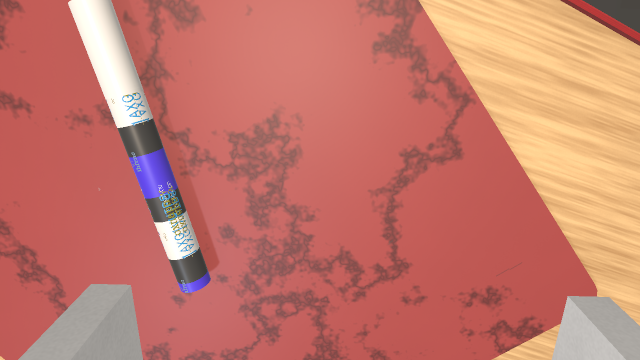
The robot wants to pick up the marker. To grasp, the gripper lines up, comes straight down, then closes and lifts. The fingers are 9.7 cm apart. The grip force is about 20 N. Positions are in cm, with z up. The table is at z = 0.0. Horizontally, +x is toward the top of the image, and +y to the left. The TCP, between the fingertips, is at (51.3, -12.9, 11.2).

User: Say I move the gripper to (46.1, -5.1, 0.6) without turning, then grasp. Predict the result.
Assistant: It's held firmly, and lifts cleanly.

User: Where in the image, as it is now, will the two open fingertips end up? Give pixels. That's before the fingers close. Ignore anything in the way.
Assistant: (96, 268) and (279, 273)
